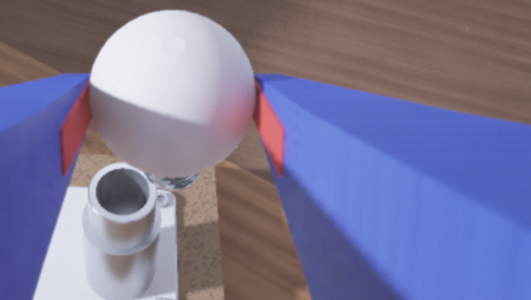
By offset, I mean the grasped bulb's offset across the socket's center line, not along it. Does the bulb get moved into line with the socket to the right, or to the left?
left
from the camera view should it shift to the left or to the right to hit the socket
to the left
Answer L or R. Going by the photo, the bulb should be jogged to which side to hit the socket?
L
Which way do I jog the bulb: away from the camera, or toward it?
away
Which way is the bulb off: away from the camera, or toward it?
toward
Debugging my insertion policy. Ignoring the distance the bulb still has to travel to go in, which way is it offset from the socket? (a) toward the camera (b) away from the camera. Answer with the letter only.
a
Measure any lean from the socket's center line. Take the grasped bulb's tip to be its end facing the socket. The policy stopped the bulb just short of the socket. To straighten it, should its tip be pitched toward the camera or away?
Its tip should be pitched toward the camera.
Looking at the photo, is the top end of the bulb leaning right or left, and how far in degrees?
Left, 4.0°
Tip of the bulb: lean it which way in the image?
Left
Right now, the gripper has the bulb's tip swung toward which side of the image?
Right
